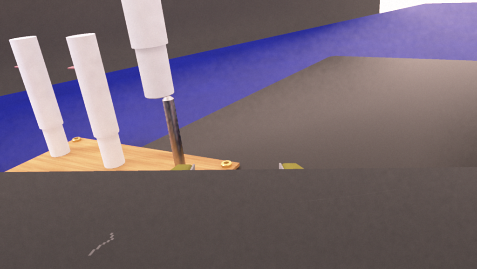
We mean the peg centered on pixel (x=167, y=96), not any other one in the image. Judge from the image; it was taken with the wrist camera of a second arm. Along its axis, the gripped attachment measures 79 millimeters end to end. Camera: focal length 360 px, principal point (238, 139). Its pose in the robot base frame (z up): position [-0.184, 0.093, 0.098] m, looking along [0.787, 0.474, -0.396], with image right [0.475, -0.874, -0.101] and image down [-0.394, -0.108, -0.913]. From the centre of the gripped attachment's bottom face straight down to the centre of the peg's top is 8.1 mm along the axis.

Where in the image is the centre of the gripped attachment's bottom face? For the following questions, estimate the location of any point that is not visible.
(159, 94)

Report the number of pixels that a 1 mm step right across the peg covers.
2.0

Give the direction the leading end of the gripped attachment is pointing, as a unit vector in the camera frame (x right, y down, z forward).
[0.10, 0.91, 0.40]

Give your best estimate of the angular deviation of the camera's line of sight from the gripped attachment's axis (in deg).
75 degrees

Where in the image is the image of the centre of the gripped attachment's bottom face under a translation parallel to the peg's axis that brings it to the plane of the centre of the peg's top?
(163, 112)

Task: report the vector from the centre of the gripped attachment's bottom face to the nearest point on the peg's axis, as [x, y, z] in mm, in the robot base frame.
[20.5, 14.1, 0.0]

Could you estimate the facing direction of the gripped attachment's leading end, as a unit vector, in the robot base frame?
[0.00, 0.00, -1.00]

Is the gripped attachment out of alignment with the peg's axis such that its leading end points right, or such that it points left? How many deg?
0 degrees

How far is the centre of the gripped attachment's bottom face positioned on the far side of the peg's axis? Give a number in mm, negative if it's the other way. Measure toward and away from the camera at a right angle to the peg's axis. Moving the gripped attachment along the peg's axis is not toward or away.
-24.6
